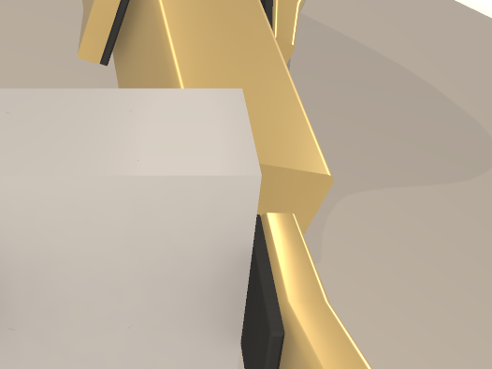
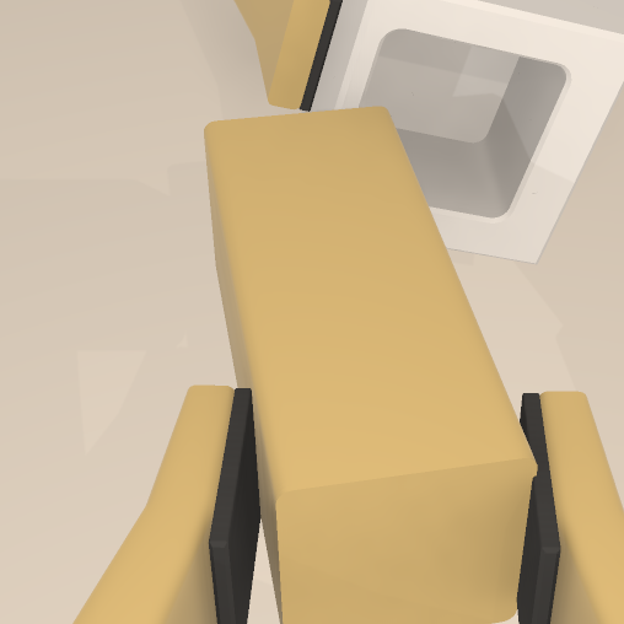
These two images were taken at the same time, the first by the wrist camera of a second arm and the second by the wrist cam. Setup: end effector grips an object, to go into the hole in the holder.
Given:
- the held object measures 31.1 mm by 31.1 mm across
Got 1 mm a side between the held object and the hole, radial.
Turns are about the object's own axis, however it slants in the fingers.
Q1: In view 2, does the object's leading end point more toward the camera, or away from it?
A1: Away
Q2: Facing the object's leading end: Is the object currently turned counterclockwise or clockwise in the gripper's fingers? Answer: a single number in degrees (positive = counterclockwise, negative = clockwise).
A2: 0
